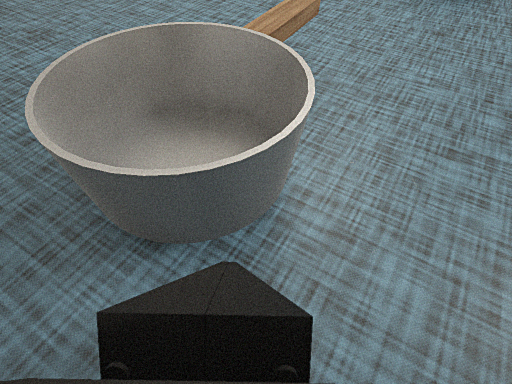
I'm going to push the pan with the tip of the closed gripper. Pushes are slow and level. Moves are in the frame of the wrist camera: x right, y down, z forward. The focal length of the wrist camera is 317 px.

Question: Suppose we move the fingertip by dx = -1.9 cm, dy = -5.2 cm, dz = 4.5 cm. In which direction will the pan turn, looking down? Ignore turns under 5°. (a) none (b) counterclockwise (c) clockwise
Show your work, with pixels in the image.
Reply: The push goes from [228, 278] to [201, 164].
In the image, it goes mostly up.
The center of mass is at [193, 130]. Projected to the push's height, it's at [192, 121].
The push's line passes through the center of mass.
Pushing up, through the center of mass, slides it with almost no turn.
Answer: a

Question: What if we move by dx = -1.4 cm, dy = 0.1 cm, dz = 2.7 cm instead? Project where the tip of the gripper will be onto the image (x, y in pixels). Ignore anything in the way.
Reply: [206, 266]

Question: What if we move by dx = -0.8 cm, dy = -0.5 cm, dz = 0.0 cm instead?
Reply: [210, 266]
